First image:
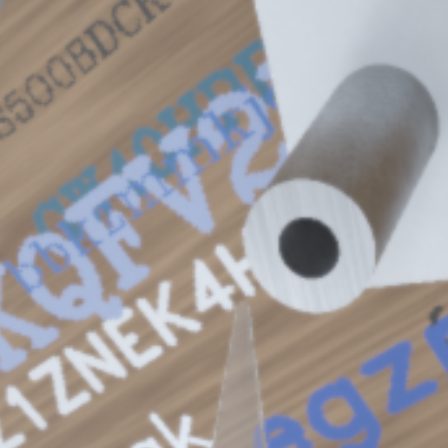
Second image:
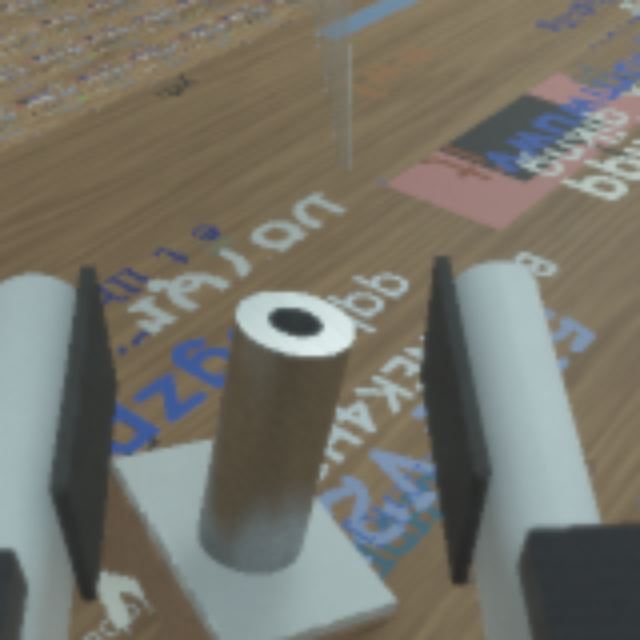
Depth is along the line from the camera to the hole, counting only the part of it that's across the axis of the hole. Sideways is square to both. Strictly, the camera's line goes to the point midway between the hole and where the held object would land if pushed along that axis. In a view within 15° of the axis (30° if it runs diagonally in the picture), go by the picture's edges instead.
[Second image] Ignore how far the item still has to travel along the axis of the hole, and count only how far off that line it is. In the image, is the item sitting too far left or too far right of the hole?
Right

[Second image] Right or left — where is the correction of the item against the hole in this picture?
Left

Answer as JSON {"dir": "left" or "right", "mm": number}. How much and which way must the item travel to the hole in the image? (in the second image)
{"dir": "left", "mm": 3}

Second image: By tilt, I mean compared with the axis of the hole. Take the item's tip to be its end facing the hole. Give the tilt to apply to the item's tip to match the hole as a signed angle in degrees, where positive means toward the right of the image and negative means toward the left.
-16°

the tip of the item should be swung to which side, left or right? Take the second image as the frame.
left

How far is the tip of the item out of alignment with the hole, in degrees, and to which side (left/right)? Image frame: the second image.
16 degrees, right

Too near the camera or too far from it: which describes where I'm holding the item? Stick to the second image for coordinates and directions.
Too near the camera.

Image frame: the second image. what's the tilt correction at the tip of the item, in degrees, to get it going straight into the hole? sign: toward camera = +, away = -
+5°
